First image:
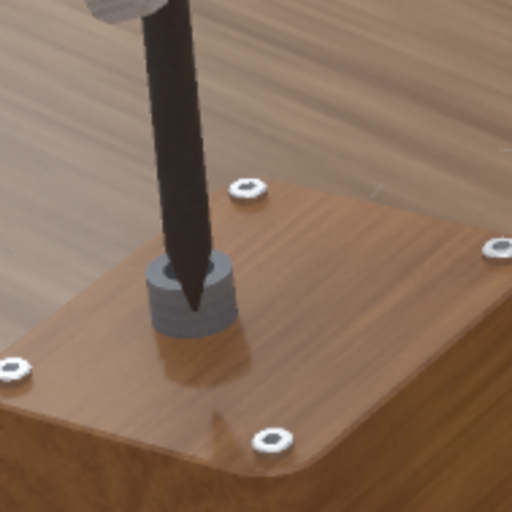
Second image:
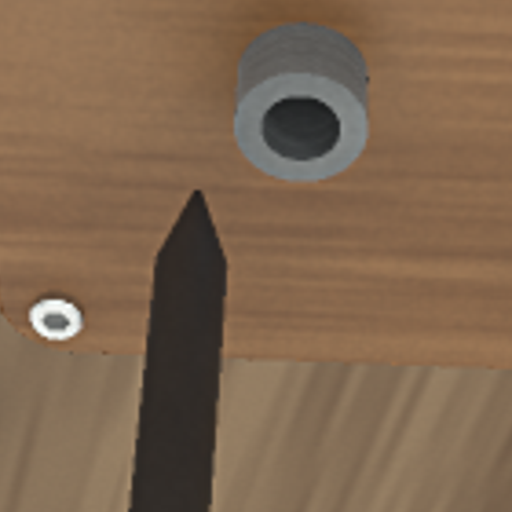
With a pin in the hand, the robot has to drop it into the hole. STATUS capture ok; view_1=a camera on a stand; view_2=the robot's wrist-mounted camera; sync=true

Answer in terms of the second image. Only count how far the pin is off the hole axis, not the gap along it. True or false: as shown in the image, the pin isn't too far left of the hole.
False

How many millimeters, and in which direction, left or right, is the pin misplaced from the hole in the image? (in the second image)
7.7 mm, left

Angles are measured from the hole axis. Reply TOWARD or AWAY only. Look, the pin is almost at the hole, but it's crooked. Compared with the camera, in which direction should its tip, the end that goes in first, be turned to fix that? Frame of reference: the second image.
AWAY

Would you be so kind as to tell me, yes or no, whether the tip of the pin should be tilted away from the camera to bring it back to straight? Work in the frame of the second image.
Yes

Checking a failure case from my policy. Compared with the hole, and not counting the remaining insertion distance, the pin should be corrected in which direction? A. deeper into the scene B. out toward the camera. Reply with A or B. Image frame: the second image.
B

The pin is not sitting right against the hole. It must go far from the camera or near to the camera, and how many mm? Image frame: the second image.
Near to the camera, by 7.1 mm.

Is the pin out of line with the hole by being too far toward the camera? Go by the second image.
No
